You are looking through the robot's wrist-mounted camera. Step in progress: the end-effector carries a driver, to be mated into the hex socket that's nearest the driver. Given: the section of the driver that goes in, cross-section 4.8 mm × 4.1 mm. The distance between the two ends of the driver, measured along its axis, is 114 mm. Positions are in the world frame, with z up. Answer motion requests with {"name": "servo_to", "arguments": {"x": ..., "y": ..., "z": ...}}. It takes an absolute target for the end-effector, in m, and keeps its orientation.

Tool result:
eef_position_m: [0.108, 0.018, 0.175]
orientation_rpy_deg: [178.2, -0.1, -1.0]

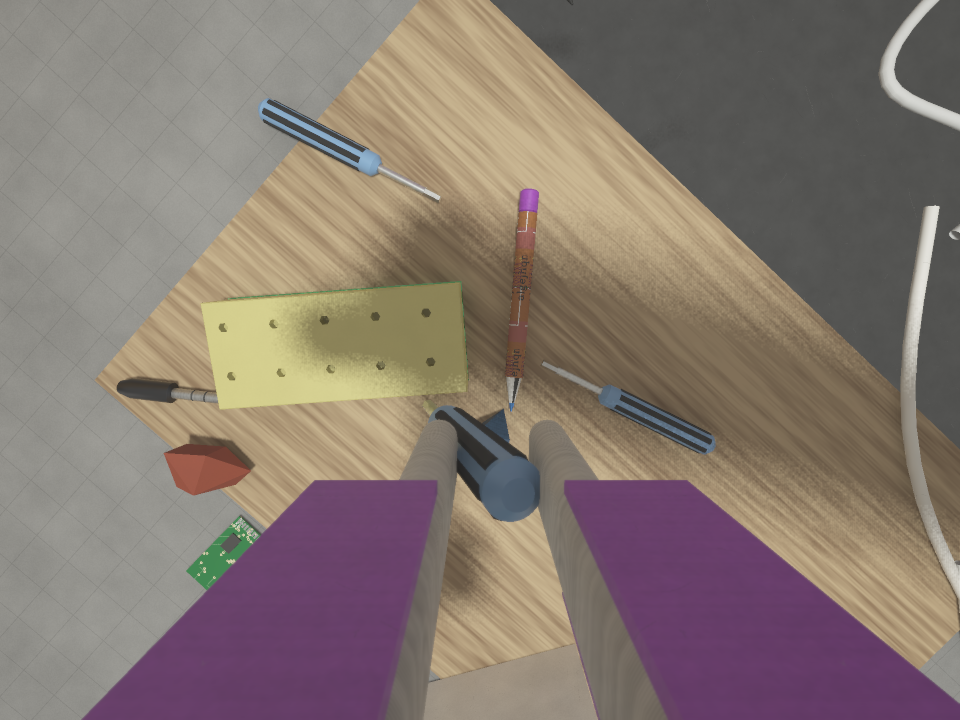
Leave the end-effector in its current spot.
{"name": "servo_to", "arguments": {"x": 0.108, "y": 0.018, "z": 0.175}}
